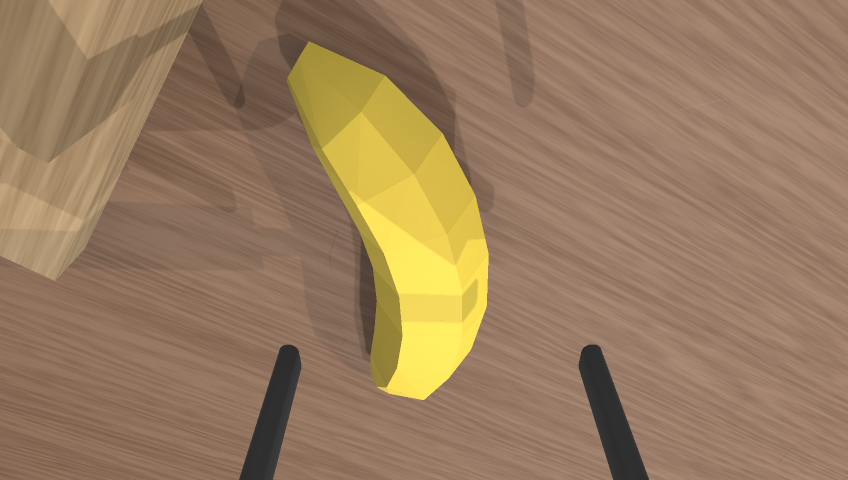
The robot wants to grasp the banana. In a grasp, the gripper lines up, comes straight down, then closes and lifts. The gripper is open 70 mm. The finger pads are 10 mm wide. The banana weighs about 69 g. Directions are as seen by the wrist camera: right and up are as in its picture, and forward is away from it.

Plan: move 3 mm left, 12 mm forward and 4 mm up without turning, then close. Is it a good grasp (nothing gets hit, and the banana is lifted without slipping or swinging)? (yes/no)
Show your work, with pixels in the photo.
Open fingertips: (298, 332) and (553, 332)
Their height above the table: 33 mm
Way in: clear.
Between the pads: nothing. They close 4 mm short of it.
Answer: no

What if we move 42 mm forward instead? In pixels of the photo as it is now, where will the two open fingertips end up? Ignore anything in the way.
(330, 327) and (541, 327)

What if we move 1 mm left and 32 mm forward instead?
(321, 332) and (545, 332)
